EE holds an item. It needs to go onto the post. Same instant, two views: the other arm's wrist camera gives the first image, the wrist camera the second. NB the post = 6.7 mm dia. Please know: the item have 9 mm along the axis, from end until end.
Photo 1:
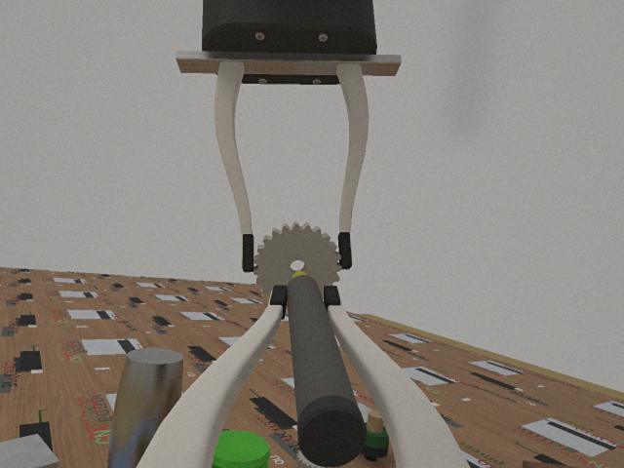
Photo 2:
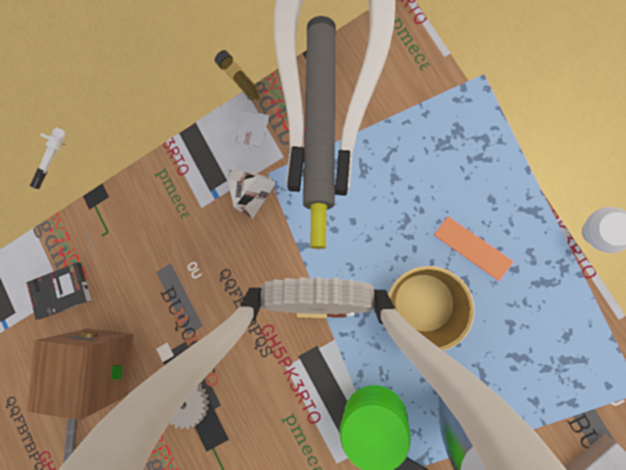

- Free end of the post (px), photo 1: [299, 277]
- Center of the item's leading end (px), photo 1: [297, 267]
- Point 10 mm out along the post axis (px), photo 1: [298, 271]
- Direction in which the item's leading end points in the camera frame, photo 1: [0.09, 0.19, -0.98]
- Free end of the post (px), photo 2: [318, 247]
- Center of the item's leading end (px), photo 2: [317, 286]
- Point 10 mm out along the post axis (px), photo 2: [317, 271]
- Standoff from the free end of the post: 16.1 mm
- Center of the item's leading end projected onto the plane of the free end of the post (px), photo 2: [318, 247]
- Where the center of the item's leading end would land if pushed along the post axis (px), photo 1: [299, 277]
